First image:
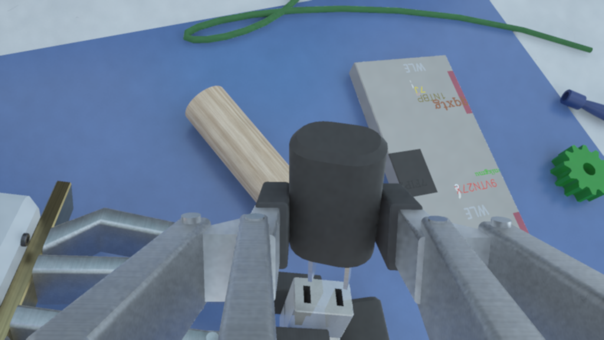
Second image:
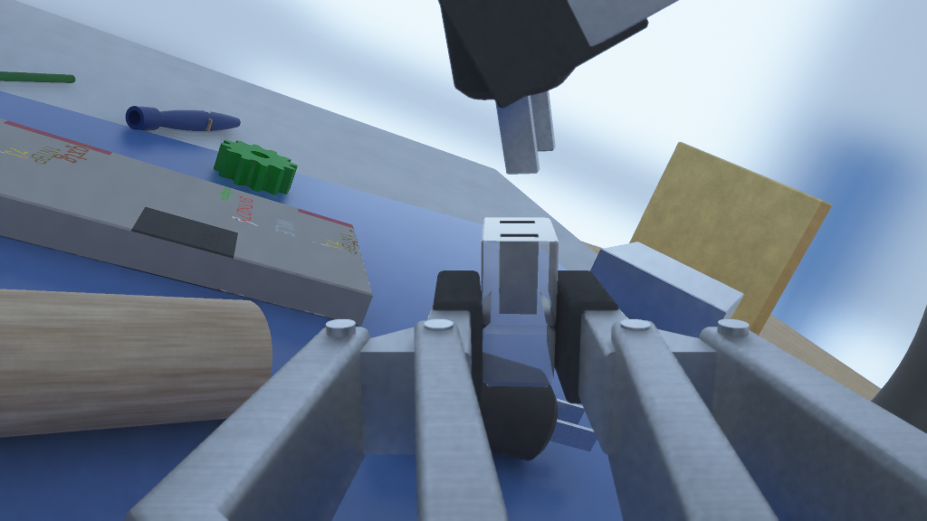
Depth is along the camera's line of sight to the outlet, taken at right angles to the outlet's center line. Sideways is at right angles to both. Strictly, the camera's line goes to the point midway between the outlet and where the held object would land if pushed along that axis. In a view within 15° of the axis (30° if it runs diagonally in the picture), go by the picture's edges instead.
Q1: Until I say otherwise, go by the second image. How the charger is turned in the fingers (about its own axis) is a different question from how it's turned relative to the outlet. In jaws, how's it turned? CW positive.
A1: +15.2°
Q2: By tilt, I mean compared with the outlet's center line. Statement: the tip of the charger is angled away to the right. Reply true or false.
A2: true
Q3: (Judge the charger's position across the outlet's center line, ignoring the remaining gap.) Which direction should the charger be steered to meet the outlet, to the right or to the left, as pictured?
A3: It should be steered to the left.
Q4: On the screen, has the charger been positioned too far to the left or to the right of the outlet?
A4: It has been positioned too far to the right.
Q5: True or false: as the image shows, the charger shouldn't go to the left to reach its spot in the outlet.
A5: False
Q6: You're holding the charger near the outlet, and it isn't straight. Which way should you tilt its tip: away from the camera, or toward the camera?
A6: toward
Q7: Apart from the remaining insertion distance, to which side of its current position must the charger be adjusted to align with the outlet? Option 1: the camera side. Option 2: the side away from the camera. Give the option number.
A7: 2
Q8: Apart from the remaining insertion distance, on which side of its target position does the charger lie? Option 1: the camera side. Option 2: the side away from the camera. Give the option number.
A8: 1
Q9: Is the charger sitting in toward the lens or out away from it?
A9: in
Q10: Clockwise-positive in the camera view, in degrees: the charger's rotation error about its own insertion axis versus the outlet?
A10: 18.7°
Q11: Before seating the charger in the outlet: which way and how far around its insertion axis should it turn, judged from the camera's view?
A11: counterclockwise 18.7°
